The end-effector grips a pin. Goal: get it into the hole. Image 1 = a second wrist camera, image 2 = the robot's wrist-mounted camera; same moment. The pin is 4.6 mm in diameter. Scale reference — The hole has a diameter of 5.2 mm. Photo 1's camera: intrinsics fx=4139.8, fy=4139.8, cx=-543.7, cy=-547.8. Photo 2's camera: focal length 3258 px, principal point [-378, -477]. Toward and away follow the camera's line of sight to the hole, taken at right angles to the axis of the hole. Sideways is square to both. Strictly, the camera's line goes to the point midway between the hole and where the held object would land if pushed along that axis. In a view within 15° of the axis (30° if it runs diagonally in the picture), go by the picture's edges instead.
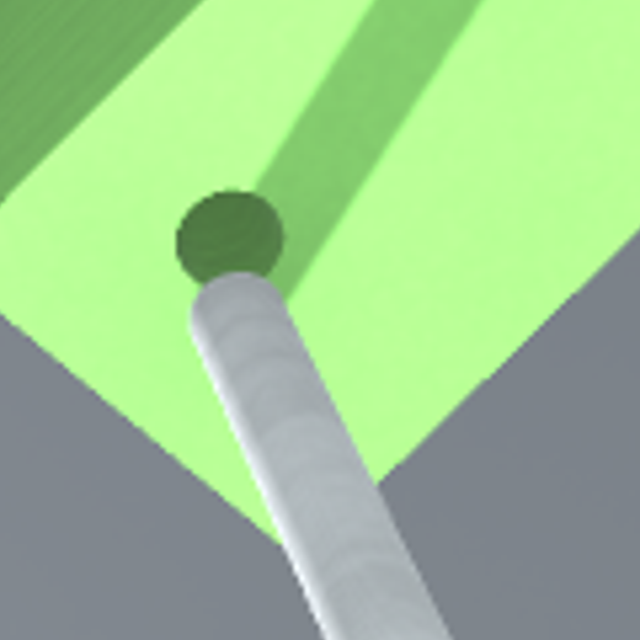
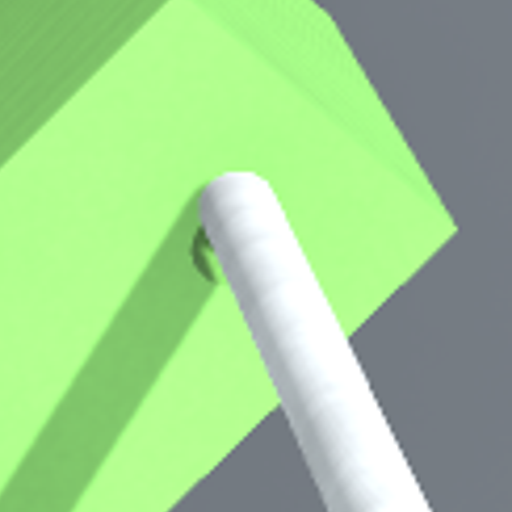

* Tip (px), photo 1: [237, 317]
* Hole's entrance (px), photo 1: [229, 240]
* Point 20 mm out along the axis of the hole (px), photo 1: [331, 451]
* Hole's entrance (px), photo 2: [234, 248]
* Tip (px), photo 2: [236, 206]
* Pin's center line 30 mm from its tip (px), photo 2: [365, 481]
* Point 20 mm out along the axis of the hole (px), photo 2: [313, 423]
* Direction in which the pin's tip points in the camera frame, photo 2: [-0.03, -0.26, 0.96]
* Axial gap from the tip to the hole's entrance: 1.2 mm
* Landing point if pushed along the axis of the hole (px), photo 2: [232, 197]
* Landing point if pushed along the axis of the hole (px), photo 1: [231, 305]
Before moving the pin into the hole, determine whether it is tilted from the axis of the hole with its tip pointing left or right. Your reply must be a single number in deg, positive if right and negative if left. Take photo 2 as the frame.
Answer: 0
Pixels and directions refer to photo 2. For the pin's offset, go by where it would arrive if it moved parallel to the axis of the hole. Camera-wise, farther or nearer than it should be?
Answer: Nearer
